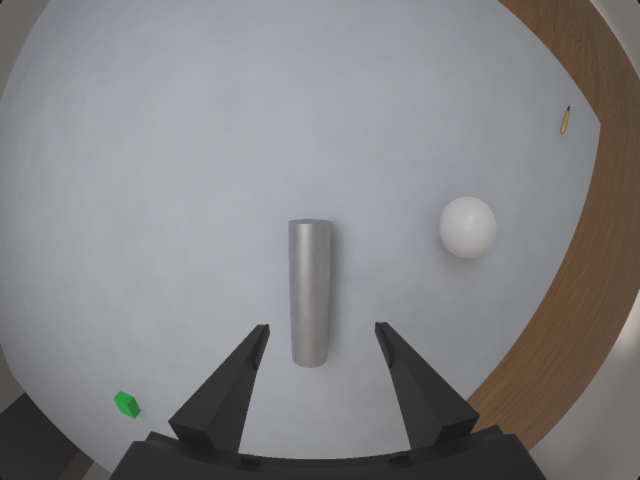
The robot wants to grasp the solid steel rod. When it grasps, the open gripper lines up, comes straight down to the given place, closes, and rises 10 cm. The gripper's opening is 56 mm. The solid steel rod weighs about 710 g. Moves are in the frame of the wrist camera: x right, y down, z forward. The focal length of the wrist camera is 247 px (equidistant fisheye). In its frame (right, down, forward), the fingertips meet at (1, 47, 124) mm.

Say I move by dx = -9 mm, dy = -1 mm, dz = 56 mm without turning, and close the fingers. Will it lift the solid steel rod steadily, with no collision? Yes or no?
No

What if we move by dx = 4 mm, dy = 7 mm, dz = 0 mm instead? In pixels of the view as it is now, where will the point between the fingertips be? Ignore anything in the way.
(328, 341)

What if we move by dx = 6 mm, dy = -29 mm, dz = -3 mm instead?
(334, 276)
